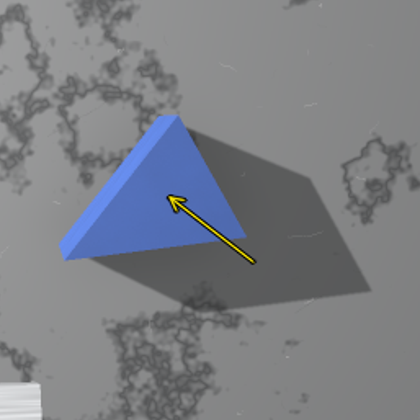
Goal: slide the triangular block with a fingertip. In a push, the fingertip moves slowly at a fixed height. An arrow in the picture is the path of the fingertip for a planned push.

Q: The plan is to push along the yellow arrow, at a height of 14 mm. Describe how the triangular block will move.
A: It slides, and turns counterclockwise by about 25° (seen from above).
